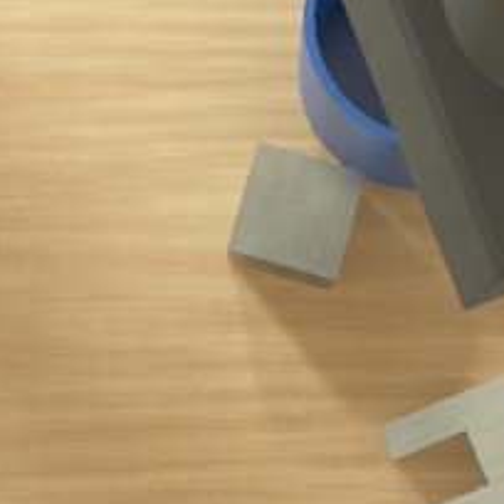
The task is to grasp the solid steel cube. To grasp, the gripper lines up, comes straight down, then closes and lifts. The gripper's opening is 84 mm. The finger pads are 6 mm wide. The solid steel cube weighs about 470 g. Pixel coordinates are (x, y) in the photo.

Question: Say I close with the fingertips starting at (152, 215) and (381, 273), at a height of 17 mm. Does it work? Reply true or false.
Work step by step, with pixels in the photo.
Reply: Way in: clear.
The fingers overlap it by 22 mm from their tips.
Width at the pads: 39 mm
Once gripped, the pads press on it about 5° from head-on.
Weight: about 470 g
Center of mass: (295, 217), 12 mm horizontally from the middle of where it's gripped
The pads can hold that.
Answer: true
